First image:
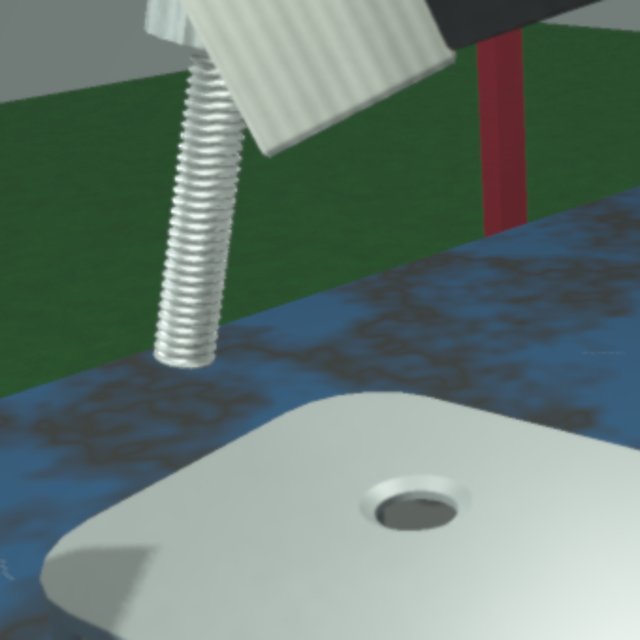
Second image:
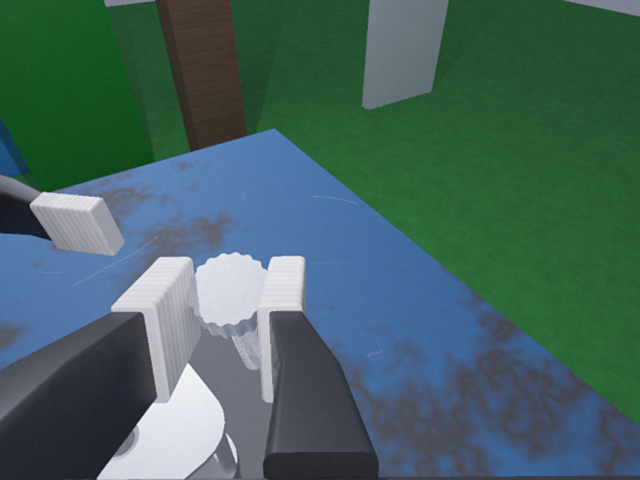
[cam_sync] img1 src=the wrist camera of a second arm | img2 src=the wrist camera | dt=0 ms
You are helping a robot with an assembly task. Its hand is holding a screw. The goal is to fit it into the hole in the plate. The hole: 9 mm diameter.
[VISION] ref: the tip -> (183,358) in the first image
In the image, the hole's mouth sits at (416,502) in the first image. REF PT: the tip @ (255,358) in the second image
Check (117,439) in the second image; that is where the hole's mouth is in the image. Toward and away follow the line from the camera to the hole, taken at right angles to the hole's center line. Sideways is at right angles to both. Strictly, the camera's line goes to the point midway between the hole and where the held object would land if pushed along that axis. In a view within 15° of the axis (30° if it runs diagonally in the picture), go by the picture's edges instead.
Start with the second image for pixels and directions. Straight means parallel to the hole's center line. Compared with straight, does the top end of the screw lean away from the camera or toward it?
toward

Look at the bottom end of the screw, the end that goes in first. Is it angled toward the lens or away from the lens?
away

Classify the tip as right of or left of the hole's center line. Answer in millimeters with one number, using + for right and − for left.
44.9

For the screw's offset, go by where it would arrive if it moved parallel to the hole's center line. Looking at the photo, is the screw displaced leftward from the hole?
No
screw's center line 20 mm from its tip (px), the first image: (202,210)
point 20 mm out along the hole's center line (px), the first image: (405,326)
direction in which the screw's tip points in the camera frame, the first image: [-0.18, 0.95, 0.26]
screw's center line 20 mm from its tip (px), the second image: (246,335)
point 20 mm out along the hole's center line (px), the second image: (92,407)
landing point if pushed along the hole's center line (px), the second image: (256,365)
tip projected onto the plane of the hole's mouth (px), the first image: (187,390)

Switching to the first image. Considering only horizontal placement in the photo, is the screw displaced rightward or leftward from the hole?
It's displaced leftward.

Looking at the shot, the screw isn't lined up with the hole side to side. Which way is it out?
Left
